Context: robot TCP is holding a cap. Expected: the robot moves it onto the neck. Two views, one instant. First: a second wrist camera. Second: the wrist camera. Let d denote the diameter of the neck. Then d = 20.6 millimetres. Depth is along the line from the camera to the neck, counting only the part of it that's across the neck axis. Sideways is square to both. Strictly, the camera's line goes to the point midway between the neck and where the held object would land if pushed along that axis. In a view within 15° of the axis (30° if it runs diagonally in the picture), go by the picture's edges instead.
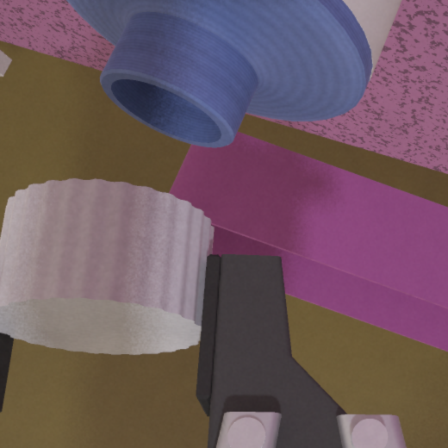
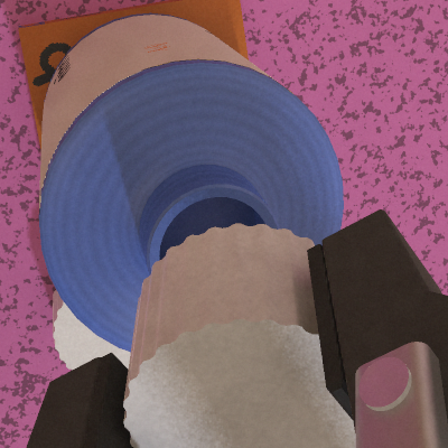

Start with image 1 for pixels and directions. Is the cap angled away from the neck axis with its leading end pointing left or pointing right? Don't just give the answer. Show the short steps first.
Leading end at (114, 222)
10 mm back along its center line: (105, 289)
If it were straight, that would be at (82, 287)
The difference has a component of 21.2 px right
At about 7.75 px/mm, that's 21.2 / 7.75 = 2.7 mm
Its rear end leans asin(2.7 / 10) = 16° that way, so its leading end points left
Final answer: left

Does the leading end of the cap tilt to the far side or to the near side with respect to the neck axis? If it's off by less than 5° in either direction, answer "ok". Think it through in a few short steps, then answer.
If it were straight, the cap would be seen about 79° from end-on
It's seen about 68° from end-on
Its rear end leans 79 - 68 = 11° to the near side, so its leading end points to the far side
Final answer: far side

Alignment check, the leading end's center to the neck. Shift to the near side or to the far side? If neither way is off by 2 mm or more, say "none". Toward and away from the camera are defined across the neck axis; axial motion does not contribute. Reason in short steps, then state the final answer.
Image 1: leading end at (114, 222), neck at (166, 112)
Image 2: leading end at (245, 312), neck at (215, 251)
Let g be the gap along the axis, d the offset away from image 1's camera, and s the offset to the right in image 1
s ≈ -0.1 mm
In image 1 it looks 17.1 mm out along the axis: 0.94 g + 0.33 d = 17.1
In image 2 it looks 8.3 mm out along the axis: 0.44 g - 0.89 d - 0.12 s = 8.3
Solving: g = 18.3 mm, d = -0.3 mm
Final answer: none
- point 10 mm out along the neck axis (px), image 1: (138, 171)
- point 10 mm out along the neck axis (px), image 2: (230, 281)
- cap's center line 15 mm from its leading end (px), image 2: (249, 411)
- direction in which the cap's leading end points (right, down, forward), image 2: [0.00, -0.39, 0.92]
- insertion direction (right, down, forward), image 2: [-0.21, -0.12, 0.97]
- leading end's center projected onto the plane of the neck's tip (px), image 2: (216, 253)
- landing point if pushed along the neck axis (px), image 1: (166, 111)
